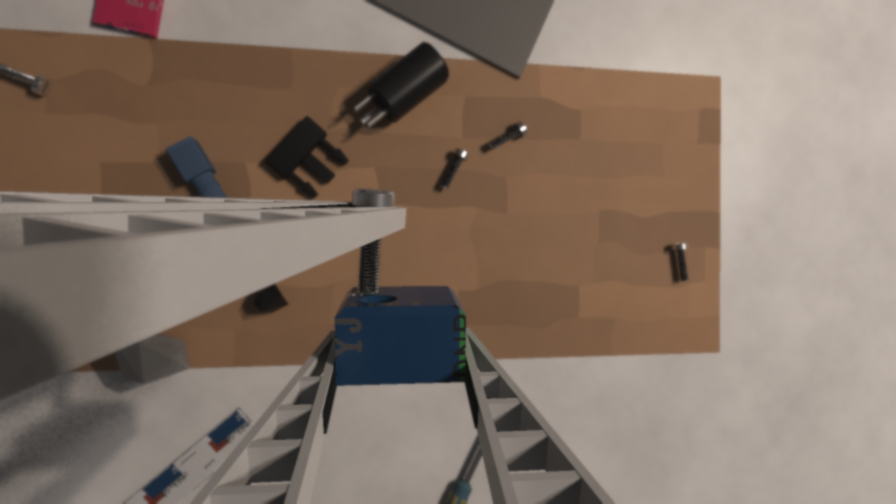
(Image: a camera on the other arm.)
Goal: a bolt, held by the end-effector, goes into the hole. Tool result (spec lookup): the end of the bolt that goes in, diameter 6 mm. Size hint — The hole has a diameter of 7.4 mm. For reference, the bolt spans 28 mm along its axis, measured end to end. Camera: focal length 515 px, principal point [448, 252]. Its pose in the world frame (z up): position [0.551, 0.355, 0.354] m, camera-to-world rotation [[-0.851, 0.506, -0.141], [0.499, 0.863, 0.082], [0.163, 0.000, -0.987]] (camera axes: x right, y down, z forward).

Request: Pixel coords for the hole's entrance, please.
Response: [378, 298]
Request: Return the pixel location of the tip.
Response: [367, 291]
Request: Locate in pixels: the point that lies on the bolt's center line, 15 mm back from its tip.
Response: [371, 238]
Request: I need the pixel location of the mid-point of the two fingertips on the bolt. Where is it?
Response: [379, 214]
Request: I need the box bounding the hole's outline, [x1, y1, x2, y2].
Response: [364, 295, 392, 301]
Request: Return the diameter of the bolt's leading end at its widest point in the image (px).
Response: 21
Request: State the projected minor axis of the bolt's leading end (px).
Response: 5
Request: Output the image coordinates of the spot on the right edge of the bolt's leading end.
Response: [378, 292]
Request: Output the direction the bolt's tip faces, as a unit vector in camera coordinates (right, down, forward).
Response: [-0.08, 0.98, 0.16]
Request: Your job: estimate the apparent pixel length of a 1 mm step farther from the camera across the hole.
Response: 0.8
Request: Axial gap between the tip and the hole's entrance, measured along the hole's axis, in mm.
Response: 0 mm
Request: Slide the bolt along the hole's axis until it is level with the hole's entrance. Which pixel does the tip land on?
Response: [367, 293]
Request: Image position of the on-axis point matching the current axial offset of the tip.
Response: [378, 297]
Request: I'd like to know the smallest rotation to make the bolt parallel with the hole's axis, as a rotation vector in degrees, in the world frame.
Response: [3, -1, 4]
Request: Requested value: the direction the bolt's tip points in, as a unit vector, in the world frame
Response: [0.55, 0.82, -0.17]
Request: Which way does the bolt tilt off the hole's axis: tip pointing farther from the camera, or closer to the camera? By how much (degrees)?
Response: 3° farther
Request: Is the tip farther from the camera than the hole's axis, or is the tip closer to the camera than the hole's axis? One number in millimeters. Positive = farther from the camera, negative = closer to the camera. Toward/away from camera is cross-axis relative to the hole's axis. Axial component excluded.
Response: 8
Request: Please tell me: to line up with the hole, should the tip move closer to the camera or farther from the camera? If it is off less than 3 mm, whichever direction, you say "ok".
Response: Closer
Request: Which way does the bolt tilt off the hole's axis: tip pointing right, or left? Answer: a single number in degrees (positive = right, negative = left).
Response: -4
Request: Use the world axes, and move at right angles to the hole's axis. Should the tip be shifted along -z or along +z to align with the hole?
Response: +z
